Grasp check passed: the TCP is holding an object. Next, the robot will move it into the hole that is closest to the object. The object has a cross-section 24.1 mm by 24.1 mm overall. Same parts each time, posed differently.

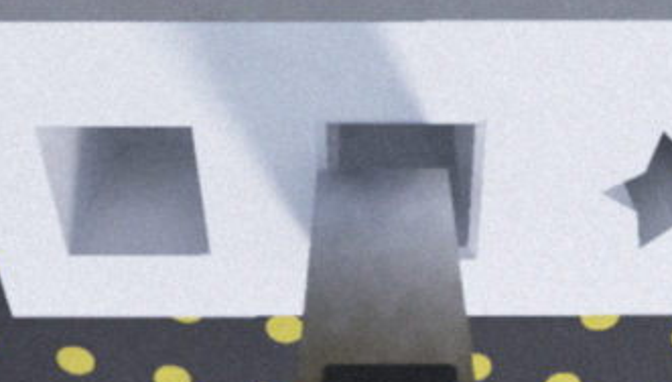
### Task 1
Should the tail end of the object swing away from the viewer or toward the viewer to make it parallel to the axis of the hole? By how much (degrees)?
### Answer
0°
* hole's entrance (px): (400, 193)

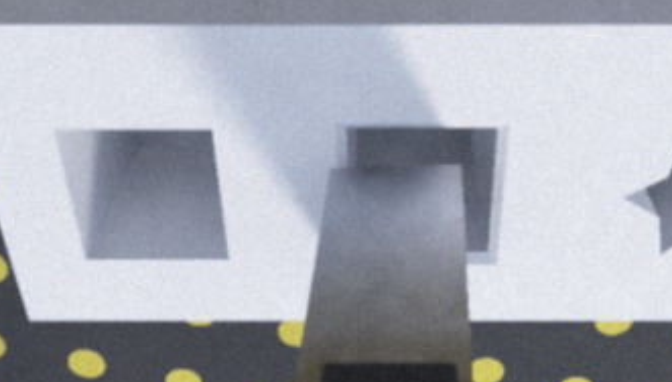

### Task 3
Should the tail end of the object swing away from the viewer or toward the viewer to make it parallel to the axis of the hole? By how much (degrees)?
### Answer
1° toward
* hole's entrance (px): (420, 197)

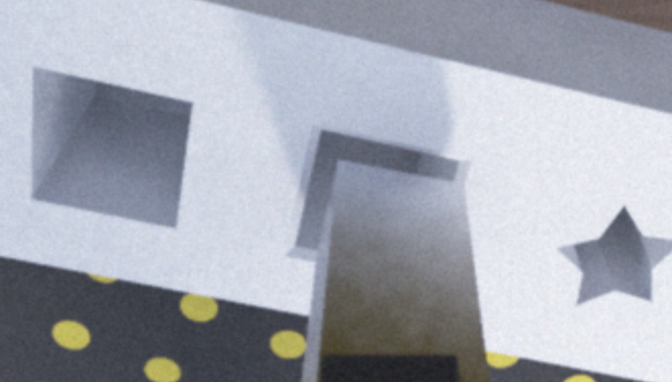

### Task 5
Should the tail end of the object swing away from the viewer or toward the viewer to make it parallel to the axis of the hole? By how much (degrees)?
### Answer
0°
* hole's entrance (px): (374, 209)

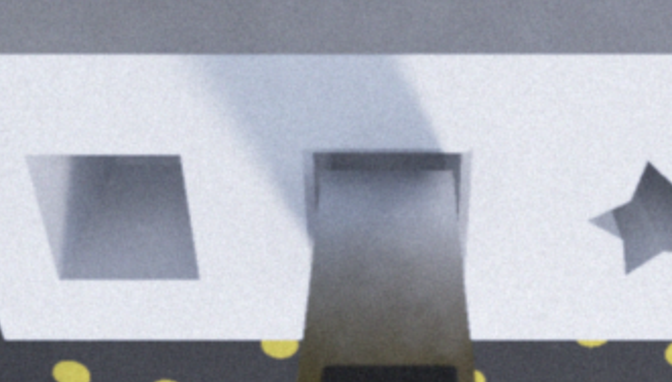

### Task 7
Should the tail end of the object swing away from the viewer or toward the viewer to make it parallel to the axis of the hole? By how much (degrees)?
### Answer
0°
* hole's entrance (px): (387, 220)

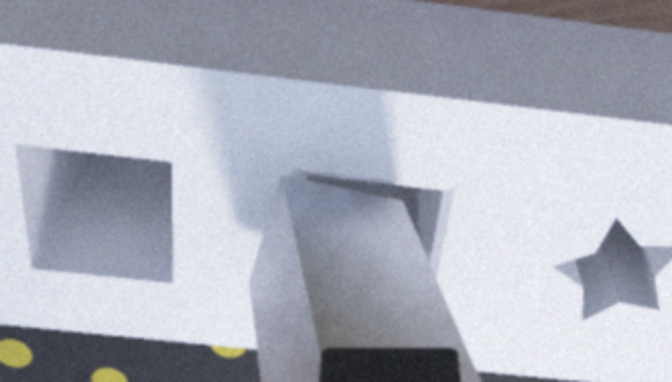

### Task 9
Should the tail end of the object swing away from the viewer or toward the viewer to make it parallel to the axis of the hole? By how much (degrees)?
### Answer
3° away
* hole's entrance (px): (364, 246)

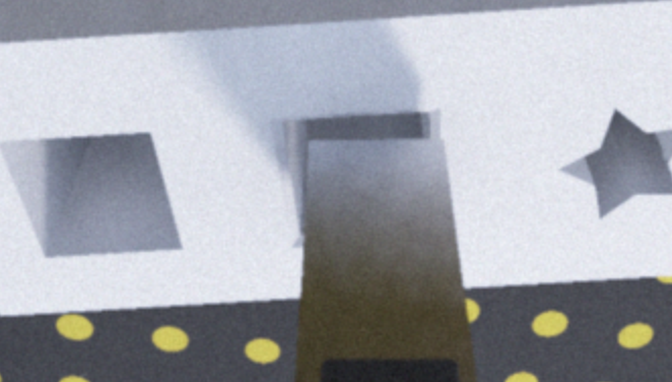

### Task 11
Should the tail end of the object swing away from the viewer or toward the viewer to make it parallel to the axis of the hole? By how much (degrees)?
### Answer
0°
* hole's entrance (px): (361, 181)

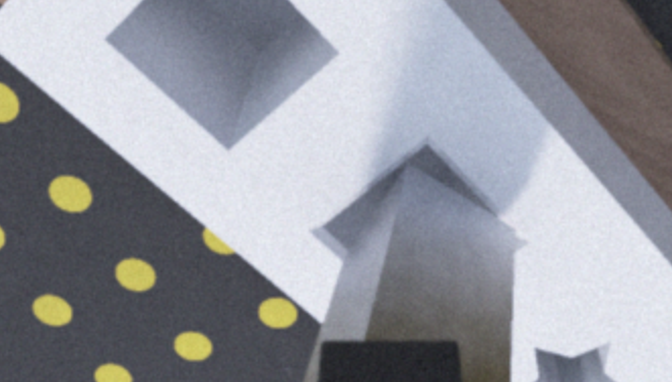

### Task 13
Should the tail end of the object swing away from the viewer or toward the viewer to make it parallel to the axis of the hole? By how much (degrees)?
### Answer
3° away
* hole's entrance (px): (419, 236)
